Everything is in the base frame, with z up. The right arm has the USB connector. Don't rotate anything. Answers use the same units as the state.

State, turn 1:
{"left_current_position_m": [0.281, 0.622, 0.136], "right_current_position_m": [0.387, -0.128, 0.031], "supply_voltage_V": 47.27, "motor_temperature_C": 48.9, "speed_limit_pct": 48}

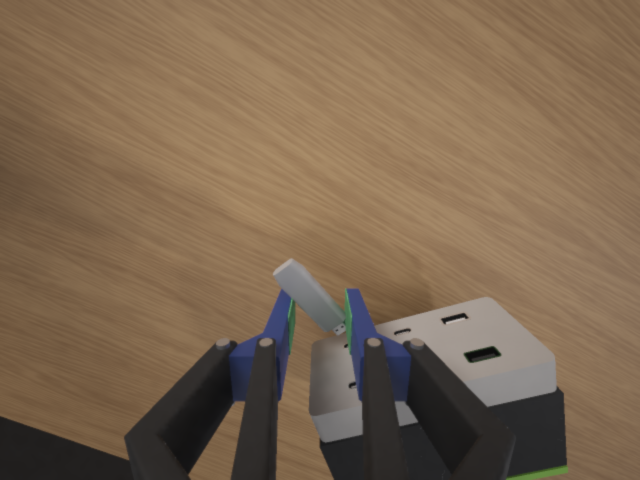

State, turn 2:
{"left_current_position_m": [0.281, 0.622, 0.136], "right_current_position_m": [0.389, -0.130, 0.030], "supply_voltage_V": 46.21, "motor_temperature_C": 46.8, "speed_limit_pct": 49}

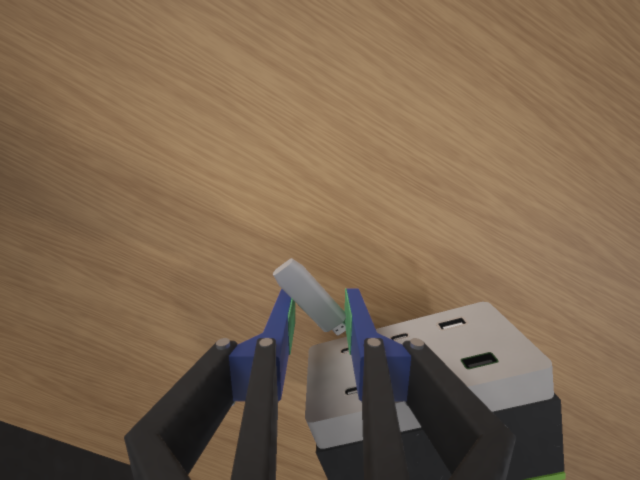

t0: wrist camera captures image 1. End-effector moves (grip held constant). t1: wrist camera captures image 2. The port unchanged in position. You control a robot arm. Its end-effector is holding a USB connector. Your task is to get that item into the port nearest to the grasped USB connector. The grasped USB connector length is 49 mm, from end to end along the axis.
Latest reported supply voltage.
46.21 V
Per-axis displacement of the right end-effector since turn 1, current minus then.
[0.002, -0.002, -0.001]
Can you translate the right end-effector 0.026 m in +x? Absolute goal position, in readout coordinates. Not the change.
[0.415, -0.130, 0.030]
